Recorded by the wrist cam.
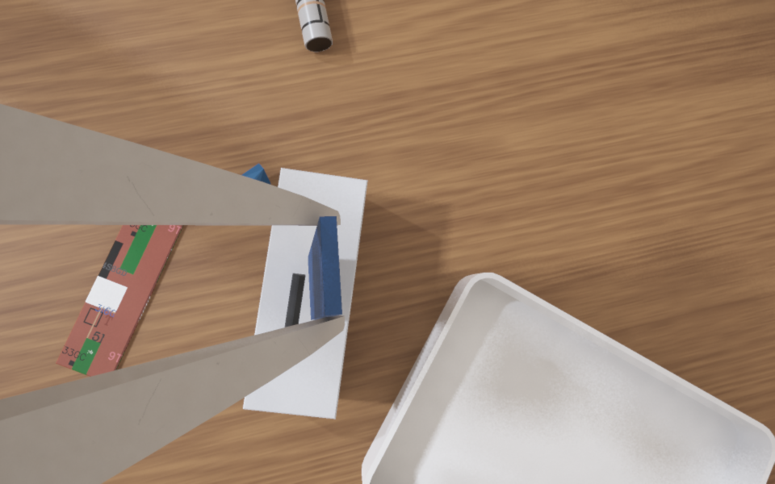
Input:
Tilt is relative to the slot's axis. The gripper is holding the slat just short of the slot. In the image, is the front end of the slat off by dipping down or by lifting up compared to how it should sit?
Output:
down
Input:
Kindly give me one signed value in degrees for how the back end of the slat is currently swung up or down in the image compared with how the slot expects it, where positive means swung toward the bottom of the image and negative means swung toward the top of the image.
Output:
-4°
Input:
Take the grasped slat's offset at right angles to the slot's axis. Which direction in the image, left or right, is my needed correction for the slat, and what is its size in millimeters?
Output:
Left, 8.5 mm
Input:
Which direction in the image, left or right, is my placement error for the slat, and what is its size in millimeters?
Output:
Right, 8.5 mm
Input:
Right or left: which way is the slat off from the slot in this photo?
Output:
It's off to the right.
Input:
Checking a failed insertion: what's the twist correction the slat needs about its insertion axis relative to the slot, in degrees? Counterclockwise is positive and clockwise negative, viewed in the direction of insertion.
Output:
-11°
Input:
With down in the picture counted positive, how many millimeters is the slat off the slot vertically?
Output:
-7.0 mm
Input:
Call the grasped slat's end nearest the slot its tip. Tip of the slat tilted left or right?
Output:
Left
